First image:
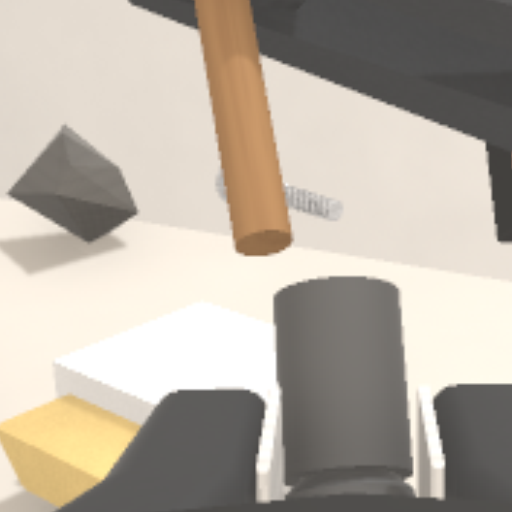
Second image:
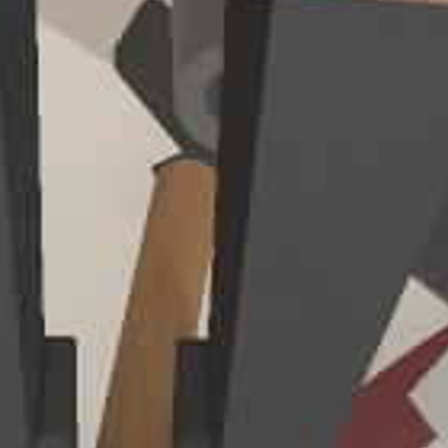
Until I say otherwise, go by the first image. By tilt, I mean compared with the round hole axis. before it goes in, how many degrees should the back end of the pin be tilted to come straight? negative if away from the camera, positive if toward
+6°

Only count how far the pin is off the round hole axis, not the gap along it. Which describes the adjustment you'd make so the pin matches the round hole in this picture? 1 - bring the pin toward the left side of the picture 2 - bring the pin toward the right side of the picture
2

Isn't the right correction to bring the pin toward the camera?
Yes

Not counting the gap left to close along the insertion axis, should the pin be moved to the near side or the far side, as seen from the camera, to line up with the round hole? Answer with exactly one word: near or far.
near

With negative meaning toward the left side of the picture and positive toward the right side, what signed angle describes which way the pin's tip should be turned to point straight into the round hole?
-6°

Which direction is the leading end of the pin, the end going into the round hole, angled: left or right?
right

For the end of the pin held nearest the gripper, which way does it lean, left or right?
left
